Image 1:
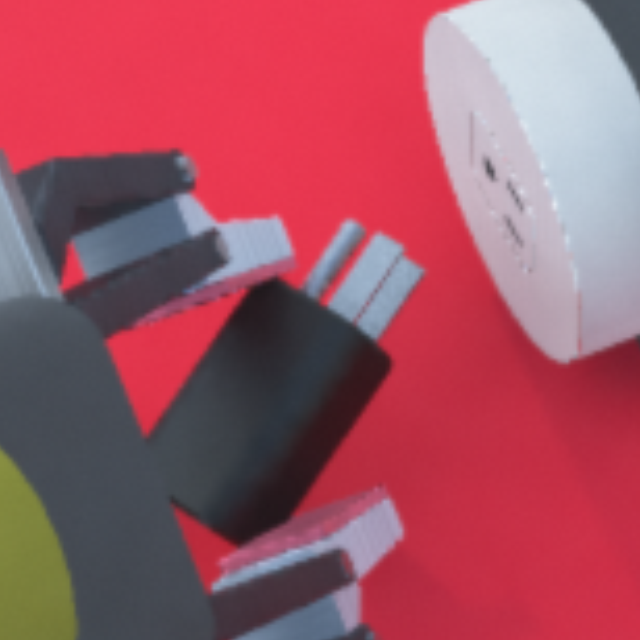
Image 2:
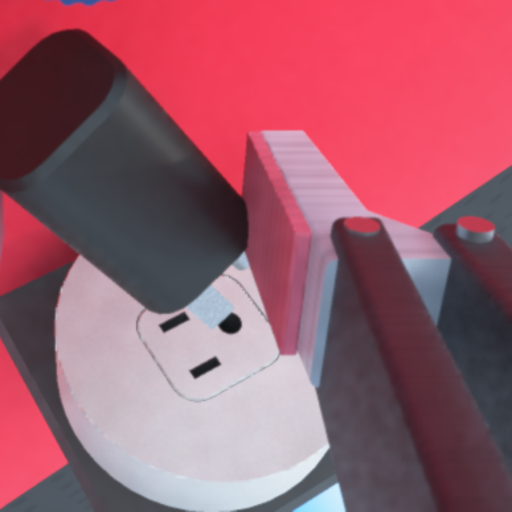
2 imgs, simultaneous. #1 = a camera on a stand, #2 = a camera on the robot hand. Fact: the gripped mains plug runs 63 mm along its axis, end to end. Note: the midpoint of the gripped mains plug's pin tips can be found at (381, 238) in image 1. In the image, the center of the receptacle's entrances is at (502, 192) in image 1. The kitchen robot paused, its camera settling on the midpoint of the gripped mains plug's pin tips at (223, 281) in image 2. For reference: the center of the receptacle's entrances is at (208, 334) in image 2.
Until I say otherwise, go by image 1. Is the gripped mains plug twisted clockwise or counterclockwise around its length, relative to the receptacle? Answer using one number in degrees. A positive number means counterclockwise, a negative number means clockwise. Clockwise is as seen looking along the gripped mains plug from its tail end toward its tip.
3
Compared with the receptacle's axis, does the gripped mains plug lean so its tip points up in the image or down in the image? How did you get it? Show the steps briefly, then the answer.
Tip at (381, 238)
50 mm back along its center line: (232, 458)
If it were straight, that would be at (132, 334)
The difference has a component of 152.3 px down in the image
At about 5.37 px/mm, that's 152.3 / 5.37 = 28.4 mm
Its tail end leans asin(28.4 / 50) = 35° that way, so its tip points up in the image
Answer: Up
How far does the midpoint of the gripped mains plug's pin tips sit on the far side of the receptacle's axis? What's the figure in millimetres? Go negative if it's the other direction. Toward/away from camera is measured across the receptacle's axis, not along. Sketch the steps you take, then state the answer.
Image 1: tip at (381, 238), receptacle at (502, 192)
Image 2: tip at (223, 281), receptacle at (208, 334)
Let g be the gap along the axis, d the offset away from image 1's camera, and s the offset downward in image 1
s ≈ 0.0 mm
In image 1 it looks 24.3 mm out along the axis: 0.97 g + 0.24 d = 24.3
In image 2 it looks 11.2 mm out along the axis: 0.45 g + 0.85 d - 0.28 s = 11.2
Solving: g = 25.1 mm, d = -0.1 mm
Answer: -0.1
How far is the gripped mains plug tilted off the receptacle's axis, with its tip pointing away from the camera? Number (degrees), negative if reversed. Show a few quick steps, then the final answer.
If it were straight, the gripped mains plug would be seen about 79° from end-on
It's seen about 83° from end-on
Its tail end leans 83 - 79 = 4° farther from the camera, so its tip points closer to the camera
Answer: -4
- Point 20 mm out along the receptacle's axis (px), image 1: (406, 229)
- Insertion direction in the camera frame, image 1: [0.91, -0.36, 0.21]
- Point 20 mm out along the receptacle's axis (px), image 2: (220, 292)
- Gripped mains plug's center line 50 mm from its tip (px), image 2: (85, 147)
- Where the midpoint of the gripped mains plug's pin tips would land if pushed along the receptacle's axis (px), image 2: (208, 334)
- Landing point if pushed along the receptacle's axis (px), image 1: (502, 192)
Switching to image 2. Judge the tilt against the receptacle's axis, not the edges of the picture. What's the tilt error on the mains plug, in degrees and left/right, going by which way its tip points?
33° right
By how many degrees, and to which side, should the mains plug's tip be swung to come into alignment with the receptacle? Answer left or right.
33 degrees, left
